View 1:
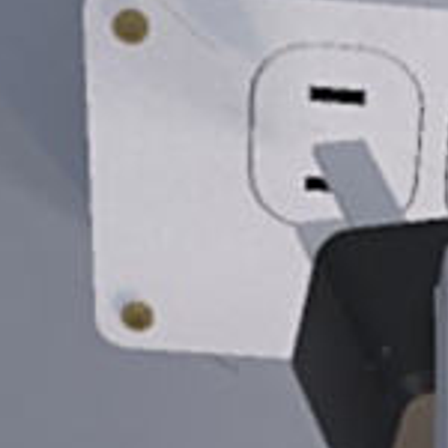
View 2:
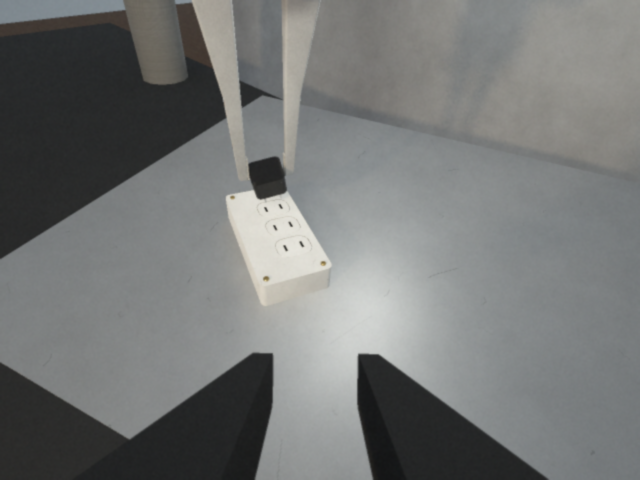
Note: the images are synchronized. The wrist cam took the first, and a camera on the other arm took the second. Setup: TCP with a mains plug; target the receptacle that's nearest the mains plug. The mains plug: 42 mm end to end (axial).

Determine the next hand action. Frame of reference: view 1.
Swing the mains plug's back end 24° to the left and 13° nearer to the camera, pivoting on its tip. Twist it 6° anticlockwise, as seen from its back end. Then push it straight in.
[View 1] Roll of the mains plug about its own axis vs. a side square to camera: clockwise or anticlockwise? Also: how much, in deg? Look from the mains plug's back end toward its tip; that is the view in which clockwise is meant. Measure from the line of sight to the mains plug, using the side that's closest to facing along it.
29° clockwise
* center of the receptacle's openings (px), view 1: x=335, y=141
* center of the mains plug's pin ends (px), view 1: x=327, y=183
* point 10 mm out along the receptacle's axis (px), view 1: x=330, y=181
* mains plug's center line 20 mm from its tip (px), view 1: x=387, y=302
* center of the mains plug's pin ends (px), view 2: x=272, y=197
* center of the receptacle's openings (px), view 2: x=273, y=207
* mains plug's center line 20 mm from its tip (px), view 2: x=269, y=185
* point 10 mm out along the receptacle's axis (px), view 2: x=272, y=198
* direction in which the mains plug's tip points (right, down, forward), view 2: [0.01, 0.36, 0.93]
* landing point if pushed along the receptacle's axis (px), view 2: x=273, y=207
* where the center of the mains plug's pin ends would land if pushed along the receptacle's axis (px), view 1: x=332, y=141
